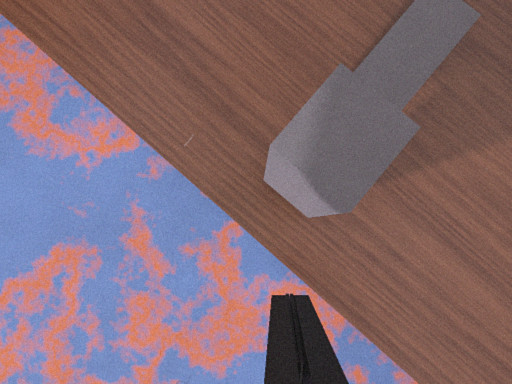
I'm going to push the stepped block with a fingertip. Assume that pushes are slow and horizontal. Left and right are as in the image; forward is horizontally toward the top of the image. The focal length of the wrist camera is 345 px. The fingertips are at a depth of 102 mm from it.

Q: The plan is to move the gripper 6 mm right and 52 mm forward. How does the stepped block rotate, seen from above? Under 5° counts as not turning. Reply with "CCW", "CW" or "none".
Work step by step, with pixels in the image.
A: The push goes from [288, 303] to [306, 132].
In the image, it goes mostly up.
The center of mass is at [348, 126]. Projected to the push's height, it's at [367, 106].
The push's line passes left of the center of mass.
Pushing up, left of the center of mass, turns it clockwise.
Answer: CW

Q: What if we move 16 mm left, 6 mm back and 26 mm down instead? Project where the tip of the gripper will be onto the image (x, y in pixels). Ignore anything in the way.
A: [238, 303]

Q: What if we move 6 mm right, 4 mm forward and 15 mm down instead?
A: [301, 281]

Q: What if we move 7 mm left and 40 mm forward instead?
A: [265, 169]

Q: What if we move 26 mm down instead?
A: [282, 287]

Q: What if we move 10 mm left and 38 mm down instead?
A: [256, 281]
